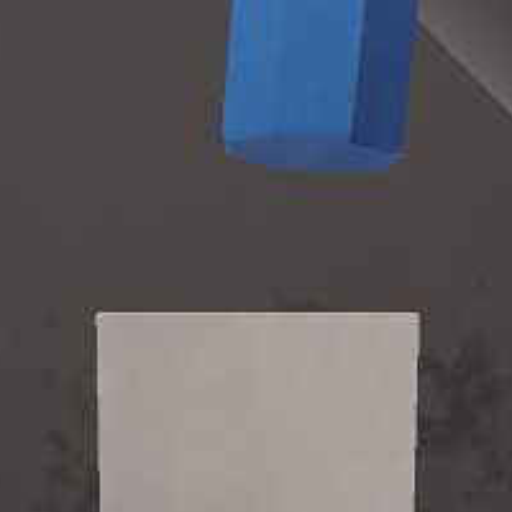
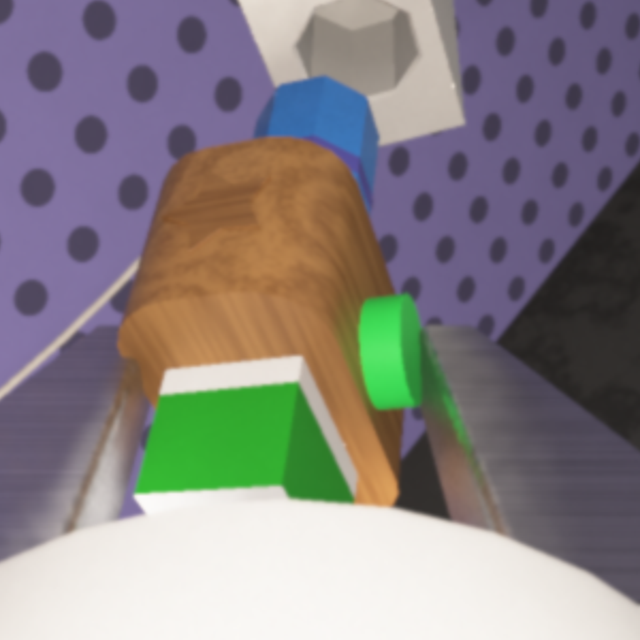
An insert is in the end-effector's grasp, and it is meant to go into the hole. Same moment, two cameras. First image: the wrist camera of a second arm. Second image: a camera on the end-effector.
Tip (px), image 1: [310, 156]
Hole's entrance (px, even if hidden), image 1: [249, 326]
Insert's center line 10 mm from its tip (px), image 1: [320, 50]
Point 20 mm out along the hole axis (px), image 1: [250, 121]
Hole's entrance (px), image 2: [357, 51]
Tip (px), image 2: [318, 123]
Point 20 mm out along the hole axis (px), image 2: [356, 126]
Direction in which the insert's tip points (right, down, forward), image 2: [0.15, -0.78, 0.61]
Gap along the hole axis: 16.7 mm
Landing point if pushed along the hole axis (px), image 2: [321, 61]
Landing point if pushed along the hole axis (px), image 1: [308, 326]
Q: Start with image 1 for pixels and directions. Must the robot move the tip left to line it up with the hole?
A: Yes
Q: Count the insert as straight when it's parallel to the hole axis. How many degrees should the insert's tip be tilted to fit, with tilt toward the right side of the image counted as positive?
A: 5°
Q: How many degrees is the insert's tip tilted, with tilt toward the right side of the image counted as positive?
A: -5°
